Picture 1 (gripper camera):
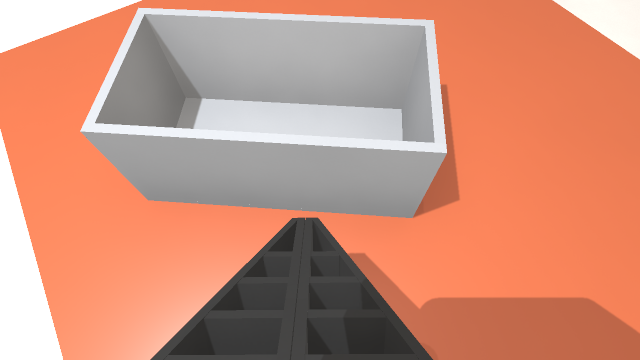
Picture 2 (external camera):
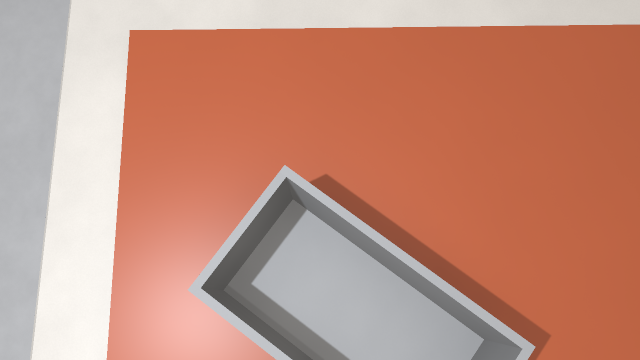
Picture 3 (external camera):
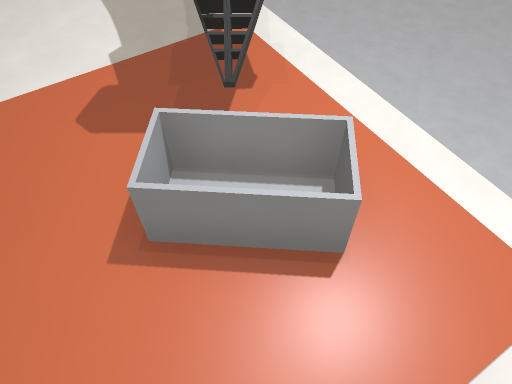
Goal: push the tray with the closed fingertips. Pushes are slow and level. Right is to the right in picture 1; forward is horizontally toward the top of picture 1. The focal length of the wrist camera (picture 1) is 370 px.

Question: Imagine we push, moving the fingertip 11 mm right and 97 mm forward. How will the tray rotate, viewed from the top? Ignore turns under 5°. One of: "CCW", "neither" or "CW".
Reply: CCW
